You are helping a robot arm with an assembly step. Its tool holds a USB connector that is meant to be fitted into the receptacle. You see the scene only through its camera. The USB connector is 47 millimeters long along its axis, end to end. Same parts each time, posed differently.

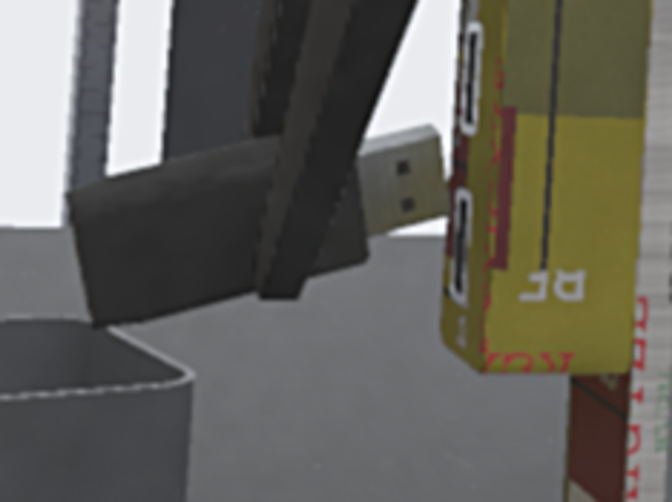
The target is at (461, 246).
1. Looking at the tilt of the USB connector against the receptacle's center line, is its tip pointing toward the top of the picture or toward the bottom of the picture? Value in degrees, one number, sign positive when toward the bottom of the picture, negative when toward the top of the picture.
-15
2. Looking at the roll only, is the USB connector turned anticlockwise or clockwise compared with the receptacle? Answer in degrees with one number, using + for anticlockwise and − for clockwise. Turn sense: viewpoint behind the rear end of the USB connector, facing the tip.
-15
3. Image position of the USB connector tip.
(441, 169)
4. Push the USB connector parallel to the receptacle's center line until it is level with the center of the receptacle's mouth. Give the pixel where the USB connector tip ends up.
(464, 169)

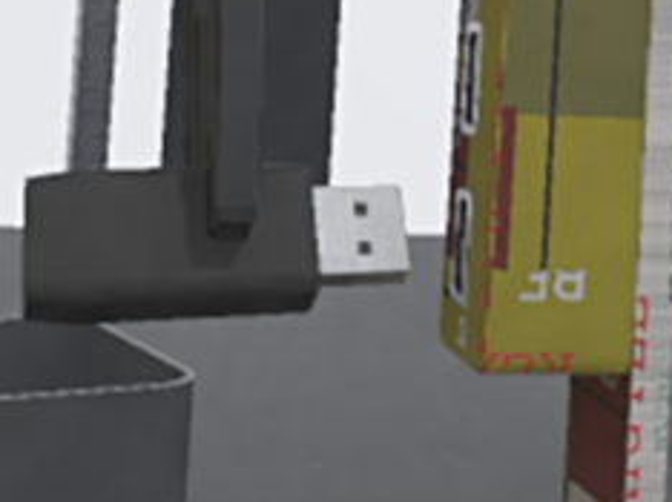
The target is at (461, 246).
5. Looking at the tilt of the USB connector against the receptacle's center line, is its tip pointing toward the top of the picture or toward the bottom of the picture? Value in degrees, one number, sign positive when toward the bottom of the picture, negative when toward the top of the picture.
-3
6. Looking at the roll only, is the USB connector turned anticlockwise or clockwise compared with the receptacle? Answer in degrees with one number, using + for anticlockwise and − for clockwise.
+32
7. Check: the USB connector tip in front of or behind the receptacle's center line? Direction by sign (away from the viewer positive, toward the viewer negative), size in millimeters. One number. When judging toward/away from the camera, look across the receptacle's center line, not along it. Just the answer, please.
-1
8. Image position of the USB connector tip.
(402, 233)
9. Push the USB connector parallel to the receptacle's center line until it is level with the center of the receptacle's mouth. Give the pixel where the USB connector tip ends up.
(463, 234)

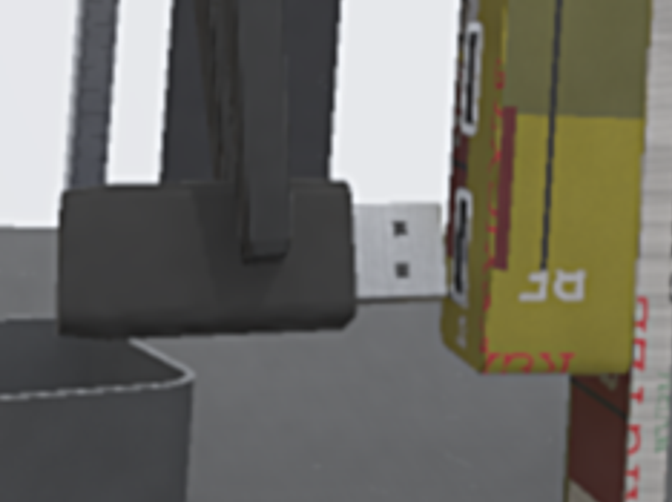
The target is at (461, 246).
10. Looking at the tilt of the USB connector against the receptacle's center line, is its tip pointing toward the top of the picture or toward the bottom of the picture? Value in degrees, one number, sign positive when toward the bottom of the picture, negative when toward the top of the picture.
-2
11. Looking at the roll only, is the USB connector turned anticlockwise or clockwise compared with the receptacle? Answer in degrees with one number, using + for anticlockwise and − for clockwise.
+21
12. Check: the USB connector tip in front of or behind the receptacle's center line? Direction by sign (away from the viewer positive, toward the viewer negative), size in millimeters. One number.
-5
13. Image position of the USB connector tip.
(440, 251)
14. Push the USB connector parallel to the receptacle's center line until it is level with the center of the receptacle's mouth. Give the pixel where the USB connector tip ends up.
(472, 252)

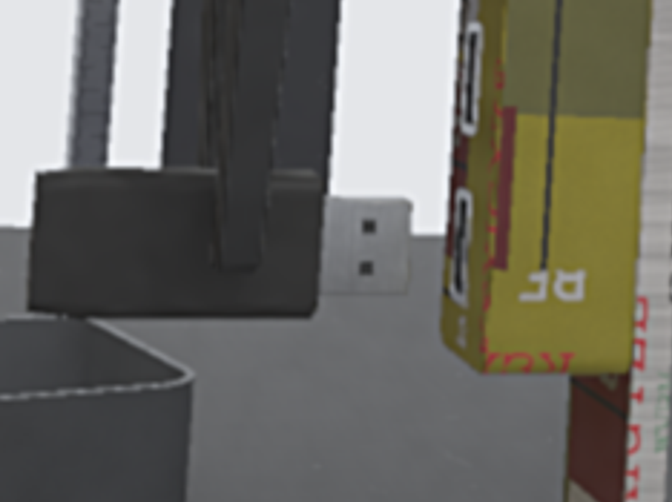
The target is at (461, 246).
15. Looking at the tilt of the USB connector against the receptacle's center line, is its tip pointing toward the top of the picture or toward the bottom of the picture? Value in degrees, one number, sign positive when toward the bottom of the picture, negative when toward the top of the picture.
0
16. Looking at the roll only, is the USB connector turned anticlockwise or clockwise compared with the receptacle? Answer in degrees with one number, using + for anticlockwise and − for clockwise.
0
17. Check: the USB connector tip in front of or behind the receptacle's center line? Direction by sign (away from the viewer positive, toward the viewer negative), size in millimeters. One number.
0
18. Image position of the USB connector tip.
(407, 245)
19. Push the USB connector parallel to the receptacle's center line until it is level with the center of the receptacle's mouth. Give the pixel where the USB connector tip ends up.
(461, 246)

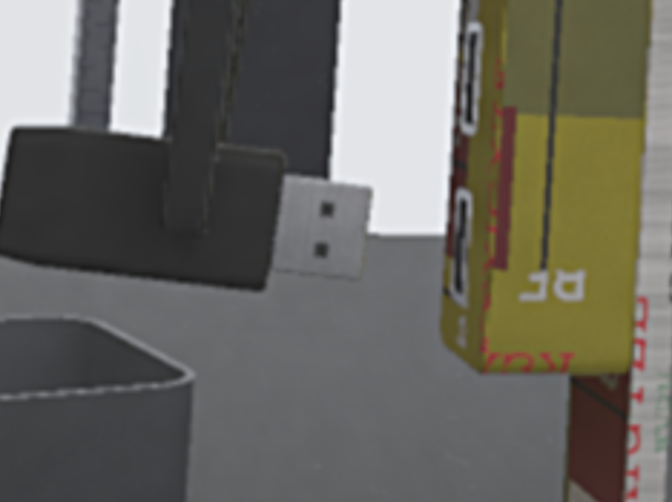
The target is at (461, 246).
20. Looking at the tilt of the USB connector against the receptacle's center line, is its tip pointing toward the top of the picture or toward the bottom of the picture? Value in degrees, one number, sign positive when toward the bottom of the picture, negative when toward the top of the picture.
+6
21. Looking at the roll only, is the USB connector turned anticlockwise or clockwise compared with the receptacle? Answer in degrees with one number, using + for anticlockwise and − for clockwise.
+1
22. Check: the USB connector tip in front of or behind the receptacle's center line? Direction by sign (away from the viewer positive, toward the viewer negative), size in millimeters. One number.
+5
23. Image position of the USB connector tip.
(367, 233)
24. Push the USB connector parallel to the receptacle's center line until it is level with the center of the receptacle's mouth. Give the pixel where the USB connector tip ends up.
(451, 234)

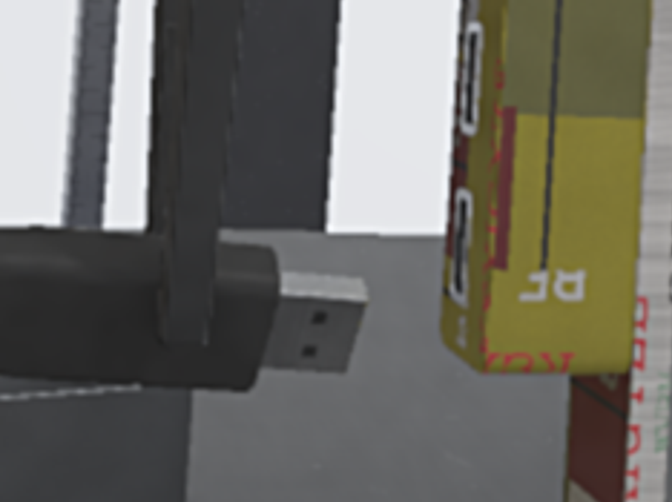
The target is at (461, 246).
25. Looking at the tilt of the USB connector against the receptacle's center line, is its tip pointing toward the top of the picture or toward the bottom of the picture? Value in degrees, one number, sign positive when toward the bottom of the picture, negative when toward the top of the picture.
+4
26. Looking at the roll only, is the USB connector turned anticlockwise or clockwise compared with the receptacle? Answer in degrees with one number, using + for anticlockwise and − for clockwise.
-27
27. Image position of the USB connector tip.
(354, 326)
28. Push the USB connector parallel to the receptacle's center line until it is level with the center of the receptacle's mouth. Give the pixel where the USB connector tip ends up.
(456, 326)

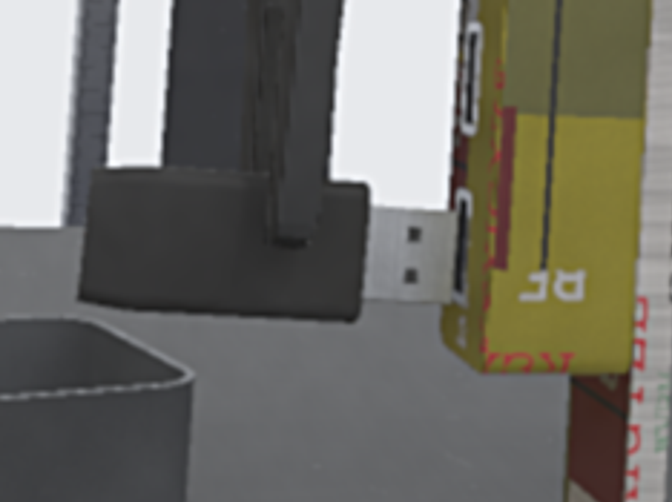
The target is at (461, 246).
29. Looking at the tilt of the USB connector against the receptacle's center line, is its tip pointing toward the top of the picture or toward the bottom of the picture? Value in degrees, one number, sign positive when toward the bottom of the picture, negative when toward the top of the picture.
+3
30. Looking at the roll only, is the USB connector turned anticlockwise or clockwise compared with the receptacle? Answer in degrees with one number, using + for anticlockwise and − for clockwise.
+6
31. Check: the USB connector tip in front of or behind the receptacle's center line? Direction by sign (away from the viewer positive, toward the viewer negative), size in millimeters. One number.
+1
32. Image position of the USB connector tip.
(452, 257)
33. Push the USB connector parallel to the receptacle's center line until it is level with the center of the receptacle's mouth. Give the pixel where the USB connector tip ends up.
(459, 257)

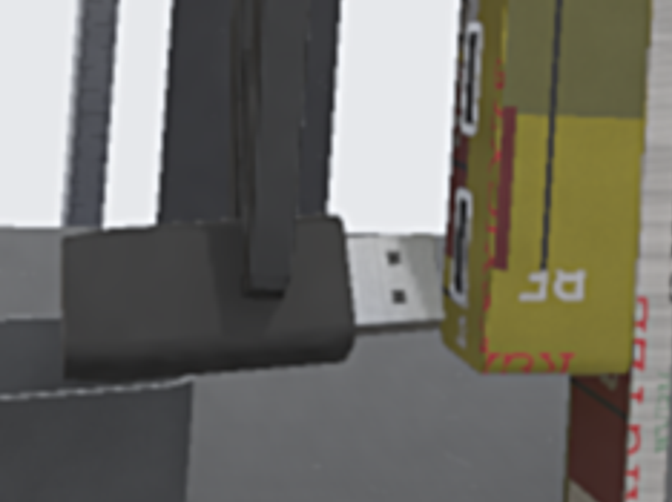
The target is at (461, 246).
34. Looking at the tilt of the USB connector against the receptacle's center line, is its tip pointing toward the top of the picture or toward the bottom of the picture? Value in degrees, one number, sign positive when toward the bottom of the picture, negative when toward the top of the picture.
-4
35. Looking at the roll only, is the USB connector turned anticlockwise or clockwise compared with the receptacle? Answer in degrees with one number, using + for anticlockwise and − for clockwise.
+31
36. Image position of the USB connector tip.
(435, 280)
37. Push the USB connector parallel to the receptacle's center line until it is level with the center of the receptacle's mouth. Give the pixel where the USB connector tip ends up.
(459, 280)
